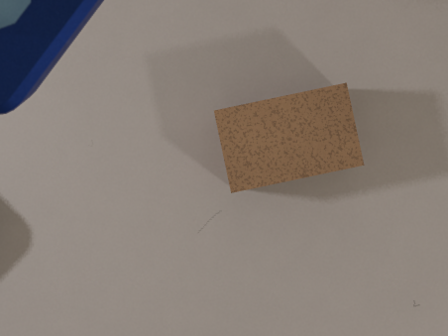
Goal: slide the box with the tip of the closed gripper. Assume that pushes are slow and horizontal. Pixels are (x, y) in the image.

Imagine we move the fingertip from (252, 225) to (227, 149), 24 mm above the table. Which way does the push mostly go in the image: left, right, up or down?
up

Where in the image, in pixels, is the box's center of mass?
(286, 138)

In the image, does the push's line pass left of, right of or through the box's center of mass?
Left of it

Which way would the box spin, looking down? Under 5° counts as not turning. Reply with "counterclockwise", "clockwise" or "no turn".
clockwise
